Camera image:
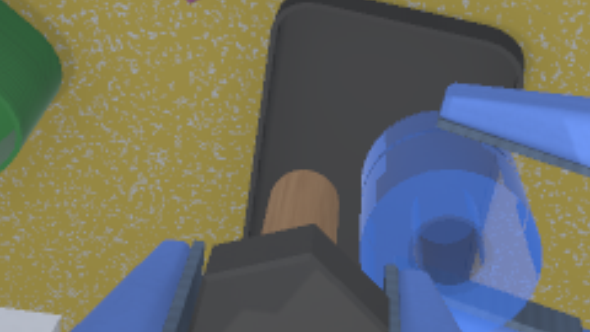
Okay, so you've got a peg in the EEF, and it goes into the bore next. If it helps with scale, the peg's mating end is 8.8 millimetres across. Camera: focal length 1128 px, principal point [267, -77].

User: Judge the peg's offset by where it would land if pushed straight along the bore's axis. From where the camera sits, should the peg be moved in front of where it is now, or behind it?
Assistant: behind
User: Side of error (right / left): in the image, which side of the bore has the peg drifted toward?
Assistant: Left
